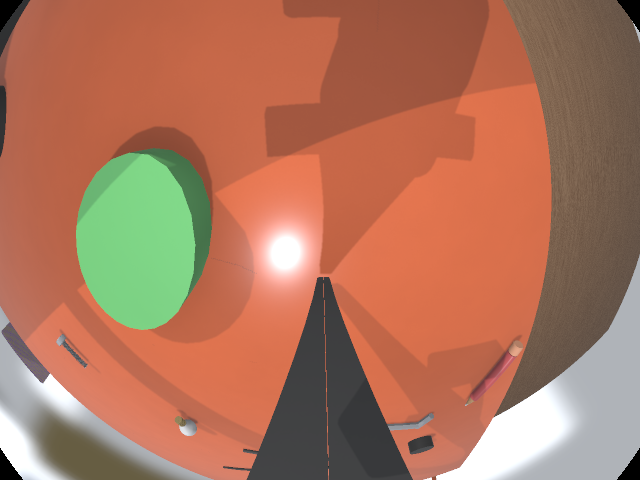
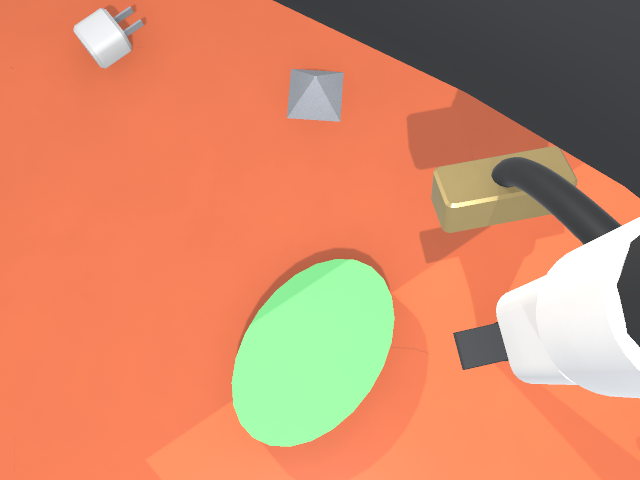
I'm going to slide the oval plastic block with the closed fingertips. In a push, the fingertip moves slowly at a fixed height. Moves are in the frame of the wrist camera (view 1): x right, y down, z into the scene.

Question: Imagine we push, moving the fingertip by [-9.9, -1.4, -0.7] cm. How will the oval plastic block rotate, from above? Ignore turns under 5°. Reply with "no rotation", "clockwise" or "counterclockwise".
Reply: no rotation

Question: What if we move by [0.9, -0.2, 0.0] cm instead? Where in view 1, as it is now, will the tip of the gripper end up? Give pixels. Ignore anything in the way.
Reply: [342, 275]
